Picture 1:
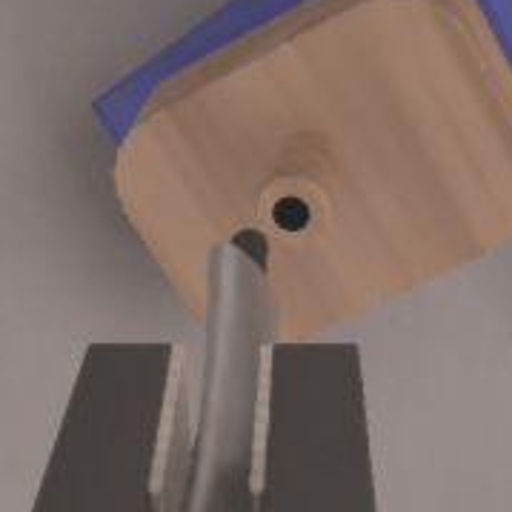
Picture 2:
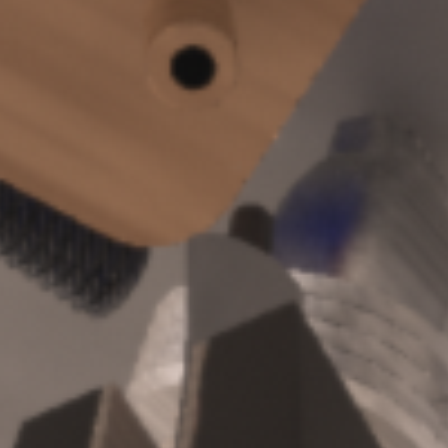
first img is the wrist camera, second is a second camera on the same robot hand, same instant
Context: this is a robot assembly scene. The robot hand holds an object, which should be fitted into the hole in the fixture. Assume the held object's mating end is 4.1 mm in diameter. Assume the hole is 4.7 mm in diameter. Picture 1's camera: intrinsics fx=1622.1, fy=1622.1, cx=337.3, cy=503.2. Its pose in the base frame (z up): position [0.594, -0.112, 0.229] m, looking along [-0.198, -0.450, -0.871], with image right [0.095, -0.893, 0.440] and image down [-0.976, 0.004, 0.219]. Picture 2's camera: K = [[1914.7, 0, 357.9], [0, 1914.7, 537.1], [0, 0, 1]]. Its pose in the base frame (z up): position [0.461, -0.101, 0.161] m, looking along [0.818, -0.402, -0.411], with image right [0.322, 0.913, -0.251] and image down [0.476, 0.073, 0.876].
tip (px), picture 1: (249, 245)
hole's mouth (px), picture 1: (291, 213)
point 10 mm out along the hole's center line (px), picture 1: (280, 248)
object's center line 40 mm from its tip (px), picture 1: (229, 449)
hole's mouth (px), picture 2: (193, 67)
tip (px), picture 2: (251, 223)
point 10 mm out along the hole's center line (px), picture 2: (196, 104)
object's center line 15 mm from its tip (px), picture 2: (243, 301)
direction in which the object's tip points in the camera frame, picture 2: [0.00, -0.57, 0.82]
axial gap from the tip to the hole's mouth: 25 mm
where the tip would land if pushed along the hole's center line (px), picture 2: (237, 122)
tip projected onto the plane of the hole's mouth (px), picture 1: (280, 158)
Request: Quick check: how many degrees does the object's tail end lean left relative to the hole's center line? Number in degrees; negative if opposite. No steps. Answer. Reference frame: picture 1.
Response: -6
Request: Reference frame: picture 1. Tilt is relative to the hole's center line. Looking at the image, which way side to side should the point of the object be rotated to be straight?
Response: Right
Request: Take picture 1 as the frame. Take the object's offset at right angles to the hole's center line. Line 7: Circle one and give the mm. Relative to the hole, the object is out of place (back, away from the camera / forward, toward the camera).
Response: Forward, toward the camera, 6 mm
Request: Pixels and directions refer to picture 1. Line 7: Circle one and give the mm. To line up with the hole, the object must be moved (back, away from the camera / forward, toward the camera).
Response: Back, away from the camera, 6 mm
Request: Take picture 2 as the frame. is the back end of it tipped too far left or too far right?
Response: left
